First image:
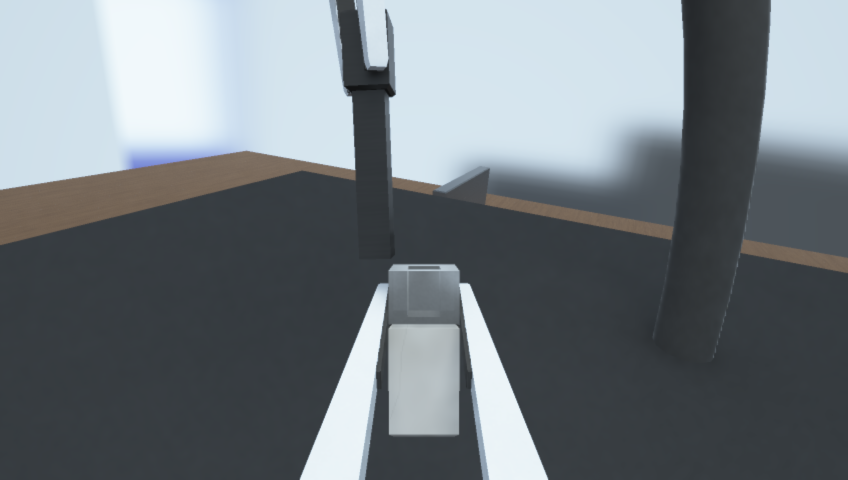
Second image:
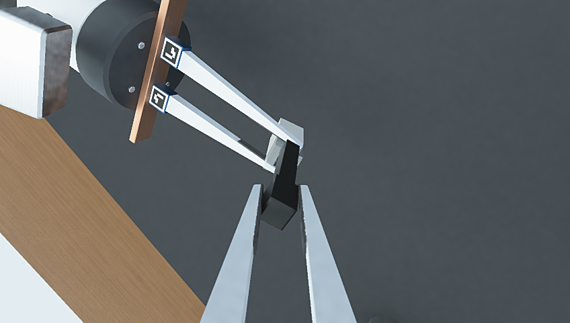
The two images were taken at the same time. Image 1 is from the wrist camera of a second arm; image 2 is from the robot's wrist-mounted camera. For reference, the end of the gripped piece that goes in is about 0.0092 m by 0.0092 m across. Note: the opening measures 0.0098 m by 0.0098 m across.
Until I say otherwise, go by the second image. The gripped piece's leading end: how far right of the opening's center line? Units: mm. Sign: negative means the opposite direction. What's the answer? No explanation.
3.5

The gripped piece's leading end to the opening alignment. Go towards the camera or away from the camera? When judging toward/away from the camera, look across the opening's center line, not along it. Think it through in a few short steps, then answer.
The second image: tip at [289, 148], opening at [282, 163]
The first image: tip at [377, 257], opening at [423, 267]
Let g be the gap along the axis, d the offset away from the second image's camera, and s the offset to the right in the second image
s ≈ 3.5 mm
In the second image it looks -10.0 mm out along the axis: 0.51 g + 0.86 d - 0.01 s = -10.0
In the first image it looks 3.1 mm out along the axis: 1.0 g + 0.03 d + 0.09 s = 3.1
Solving: g = 3.2 mm, d = -13.5 mm
Final answer: Away

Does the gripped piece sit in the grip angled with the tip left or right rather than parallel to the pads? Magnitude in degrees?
Right, 6 degrees

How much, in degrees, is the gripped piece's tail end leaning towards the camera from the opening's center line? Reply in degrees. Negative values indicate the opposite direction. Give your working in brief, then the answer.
Tip at [289, 148]
50 mm back along its center line: [281, 190]
If it were straight, that would be at [285, 195]
The difference has a component of 4.0 px towards the camera
At about 1.66 px/mm, that's 4.0 / 1.66 = 2.4 mm
Its tail end leans asin(2.4 / 50) = 3° that way, so its tip points away from the camera
Final answer: 3

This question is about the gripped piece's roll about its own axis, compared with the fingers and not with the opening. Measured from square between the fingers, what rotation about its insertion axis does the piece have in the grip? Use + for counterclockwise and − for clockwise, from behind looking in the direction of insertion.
-29°

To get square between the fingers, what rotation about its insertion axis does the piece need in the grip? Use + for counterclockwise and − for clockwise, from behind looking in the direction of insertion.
29°

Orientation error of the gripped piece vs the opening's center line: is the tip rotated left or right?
Right

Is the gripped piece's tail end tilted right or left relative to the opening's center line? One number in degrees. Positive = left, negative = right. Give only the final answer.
2
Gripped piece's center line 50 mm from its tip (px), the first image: [370, 86]
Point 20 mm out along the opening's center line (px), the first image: [423, 201]
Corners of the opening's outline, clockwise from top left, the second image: [279, 154], [292, 160], [286, 171], [272, 165]
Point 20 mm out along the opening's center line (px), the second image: [280, 179]
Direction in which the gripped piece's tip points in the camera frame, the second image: [0.10, -0.46, 0.88]
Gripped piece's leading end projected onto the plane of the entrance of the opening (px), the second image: [290, 145]
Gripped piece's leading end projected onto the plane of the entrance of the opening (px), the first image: [377, 268]
